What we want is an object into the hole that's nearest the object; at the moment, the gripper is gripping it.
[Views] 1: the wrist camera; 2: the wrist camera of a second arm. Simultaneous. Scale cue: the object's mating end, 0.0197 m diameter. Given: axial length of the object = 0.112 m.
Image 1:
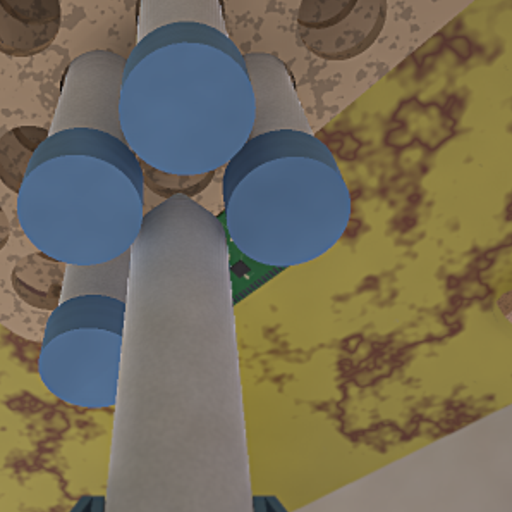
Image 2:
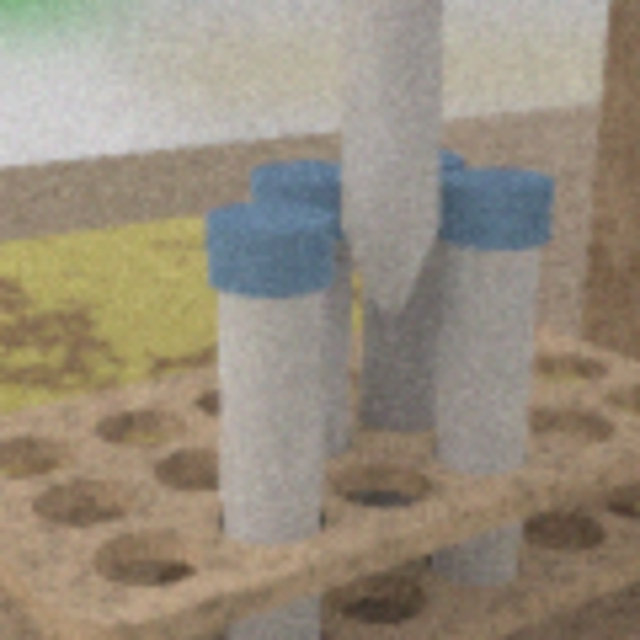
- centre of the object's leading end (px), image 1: (179, 202)
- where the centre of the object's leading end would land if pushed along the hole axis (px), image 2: (385, 468)
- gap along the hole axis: 37 mm

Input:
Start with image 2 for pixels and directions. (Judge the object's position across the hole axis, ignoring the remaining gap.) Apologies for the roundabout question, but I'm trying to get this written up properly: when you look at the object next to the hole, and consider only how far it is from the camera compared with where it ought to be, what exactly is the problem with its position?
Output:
It's too far from the camera

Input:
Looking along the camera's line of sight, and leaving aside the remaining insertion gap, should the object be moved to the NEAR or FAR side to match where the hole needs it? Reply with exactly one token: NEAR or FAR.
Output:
NEAR

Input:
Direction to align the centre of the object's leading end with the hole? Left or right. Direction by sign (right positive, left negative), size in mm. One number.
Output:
-1
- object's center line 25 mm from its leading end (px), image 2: (390, 190)
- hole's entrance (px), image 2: (381, 484)
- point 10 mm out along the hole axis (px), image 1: (177, 181)
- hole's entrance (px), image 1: (177, 164)
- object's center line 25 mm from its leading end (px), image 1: (179, 263)
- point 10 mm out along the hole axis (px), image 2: (383, 441)

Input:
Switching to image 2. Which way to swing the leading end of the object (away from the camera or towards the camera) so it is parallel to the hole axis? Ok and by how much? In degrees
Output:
0°
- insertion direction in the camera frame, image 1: [-0.02, -0.61, 0.79]
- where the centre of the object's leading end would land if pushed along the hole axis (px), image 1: (176, 136)
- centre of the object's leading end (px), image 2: (389, 308)
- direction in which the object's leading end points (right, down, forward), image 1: [0.00, -0.61, 0.80]
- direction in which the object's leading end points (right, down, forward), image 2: [0.03, 0.94, 0.35]

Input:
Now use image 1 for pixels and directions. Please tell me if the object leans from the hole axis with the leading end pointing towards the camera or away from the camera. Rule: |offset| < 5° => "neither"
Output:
neither

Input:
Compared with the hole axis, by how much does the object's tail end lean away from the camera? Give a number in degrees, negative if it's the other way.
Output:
0
